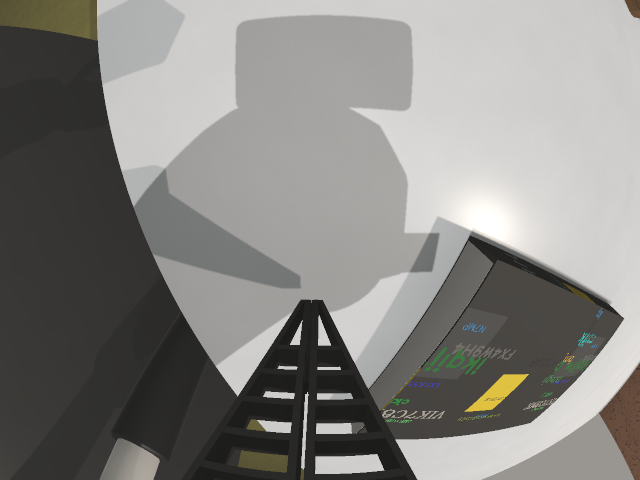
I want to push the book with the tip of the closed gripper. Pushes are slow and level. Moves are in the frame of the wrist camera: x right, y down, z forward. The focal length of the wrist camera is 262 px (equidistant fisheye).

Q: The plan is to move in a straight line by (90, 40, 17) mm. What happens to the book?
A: It slides along with almost no turn.

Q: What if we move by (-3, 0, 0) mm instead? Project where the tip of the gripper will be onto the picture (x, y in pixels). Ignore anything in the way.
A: (304, 305)

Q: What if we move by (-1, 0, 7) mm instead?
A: (310, 302)

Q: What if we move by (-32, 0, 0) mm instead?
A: (233, 303)

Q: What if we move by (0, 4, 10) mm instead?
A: (312, 308)
